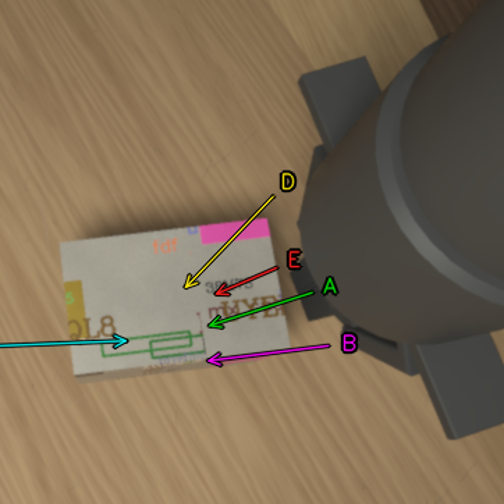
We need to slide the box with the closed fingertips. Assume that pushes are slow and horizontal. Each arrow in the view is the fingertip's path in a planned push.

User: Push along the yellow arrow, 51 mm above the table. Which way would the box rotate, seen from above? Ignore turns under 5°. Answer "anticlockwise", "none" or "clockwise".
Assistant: clockwise
